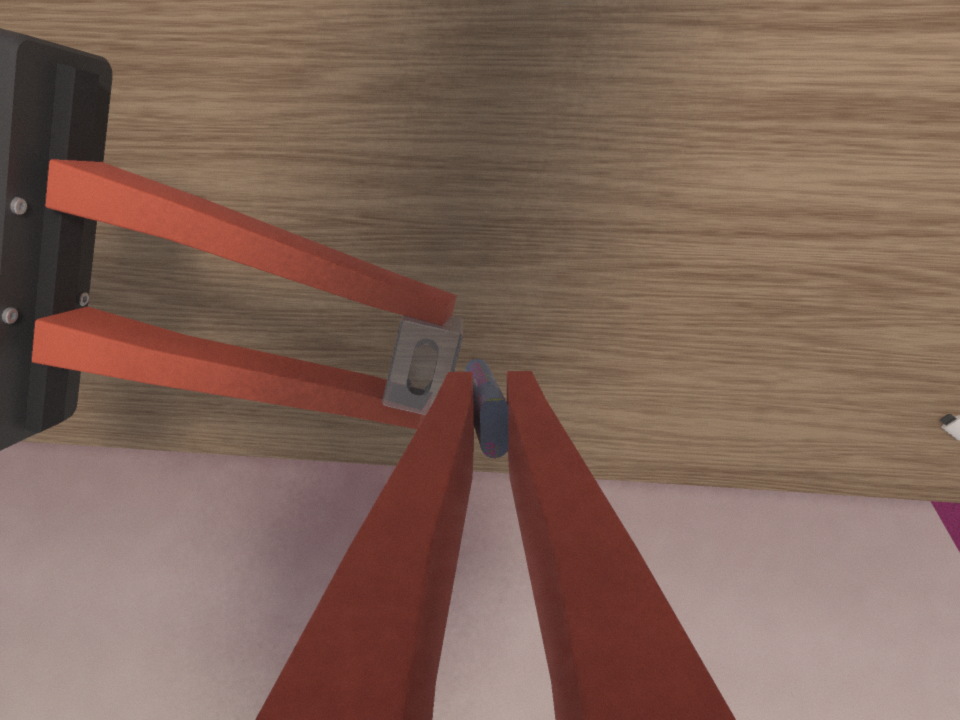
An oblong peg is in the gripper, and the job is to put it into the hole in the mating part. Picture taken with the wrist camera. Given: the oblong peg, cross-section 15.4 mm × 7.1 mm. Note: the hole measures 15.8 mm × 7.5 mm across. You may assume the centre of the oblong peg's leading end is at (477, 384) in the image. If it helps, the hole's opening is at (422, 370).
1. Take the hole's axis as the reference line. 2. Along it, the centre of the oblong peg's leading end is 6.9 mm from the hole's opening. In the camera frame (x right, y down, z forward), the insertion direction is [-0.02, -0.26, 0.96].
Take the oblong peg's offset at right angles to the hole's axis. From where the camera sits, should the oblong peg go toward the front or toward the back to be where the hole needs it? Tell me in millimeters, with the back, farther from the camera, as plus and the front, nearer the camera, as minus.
-1 mm
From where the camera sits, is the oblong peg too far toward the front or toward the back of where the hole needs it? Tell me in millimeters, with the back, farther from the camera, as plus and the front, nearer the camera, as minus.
+1 mm
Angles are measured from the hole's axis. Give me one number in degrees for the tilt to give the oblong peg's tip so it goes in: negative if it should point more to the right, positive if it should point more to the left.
-5°
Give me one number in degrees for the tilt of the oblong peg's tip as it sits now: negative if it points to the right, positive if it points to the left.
+5°
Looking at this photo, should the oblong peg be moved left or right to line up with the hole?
It should be moved left.
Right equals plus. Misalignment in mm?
17 mm
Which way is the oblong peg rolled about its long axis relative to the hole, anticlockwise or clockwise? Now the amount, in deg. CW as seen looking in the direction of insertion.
Anticlockwise, 15 deg
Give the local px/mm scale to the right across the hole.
3.4
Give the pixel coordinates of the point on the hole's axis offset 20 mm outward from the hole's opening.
(417, 391)
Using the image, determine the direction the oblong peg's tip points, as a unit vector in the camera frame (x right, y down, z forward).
[-0.12, -0.24, 0.96]
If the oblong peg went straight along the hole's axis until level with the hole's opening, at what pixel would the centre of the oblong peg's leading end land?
(477, 377)
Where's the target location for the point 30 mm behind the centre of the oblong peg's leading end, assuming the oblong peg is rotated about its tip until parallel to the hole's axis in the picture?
(479, 421)
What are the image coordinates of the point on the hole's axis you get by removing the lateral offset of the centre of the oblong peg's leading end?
(420, 377)
